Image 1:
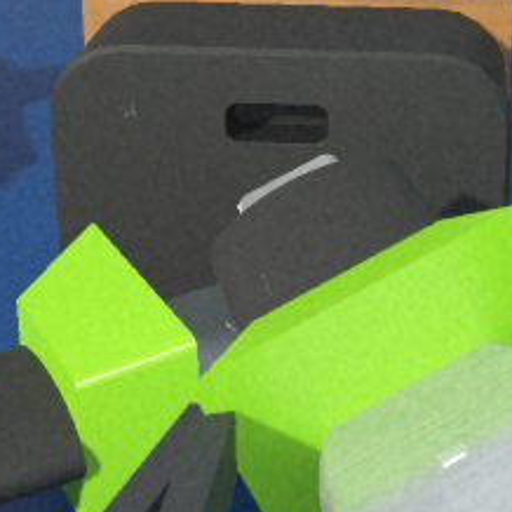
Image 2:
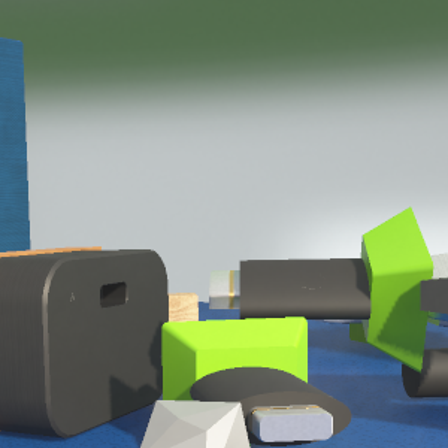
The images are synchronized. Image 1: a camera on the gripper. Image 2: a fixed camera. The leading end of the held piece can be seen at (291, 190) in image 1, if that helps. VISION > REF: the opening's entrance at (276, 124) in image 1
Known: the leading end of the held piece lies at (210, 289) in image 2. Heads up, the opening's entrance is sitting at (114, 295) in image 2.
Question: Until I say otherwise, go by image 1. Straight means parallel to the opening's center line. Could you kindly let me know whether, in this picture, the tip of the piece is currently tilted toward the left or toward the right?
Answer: The tip is tilted toward the left.

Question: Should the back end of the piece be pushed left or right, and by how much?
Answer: Left, 20°

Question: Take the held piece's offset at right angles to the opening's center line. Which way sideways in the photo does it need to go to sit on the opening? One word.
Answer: left

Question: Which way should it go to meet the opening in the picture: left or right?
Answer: Left

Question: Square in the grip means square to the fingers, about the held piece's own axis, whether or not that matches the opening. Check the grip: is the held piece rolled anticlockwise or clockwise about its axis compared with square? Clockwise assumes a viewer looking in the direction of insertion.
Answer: Anticlockwise

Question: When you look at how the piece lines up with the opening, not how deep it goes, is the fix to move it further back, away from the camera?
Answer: Yes

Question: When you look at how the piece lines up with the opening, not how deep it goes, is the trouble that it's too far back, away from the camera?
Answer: No

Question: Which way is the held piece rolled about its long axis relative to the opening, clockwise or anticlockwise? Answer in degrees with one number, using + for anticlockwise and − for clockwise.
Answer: 23

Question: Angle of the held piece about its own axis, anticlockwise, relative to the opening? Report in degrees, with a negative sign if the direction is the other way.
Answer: 23
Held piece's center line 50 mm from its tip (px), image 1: (412, 393)
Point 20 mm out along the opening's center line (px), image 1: (258, 177)
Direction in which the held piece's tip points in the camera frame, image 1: [-0.31, -0.31, 0.90]
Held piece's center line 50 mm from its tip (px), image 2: (404, 287)
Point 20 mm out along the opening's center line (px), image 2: (178, 295)
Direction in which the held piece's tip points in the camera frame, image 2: [-0.98, 0.00, 0.22]
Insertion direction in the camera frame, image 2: [-0.84, -0.04, 0.55]
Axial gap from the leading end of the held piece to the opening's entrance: 27 mm
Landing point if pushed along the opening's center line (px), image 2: (123, 288)
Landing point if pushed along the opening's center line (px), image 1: (311, 117)

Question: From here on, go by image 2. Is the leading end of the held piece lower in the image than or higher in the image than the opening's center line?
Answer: Higher
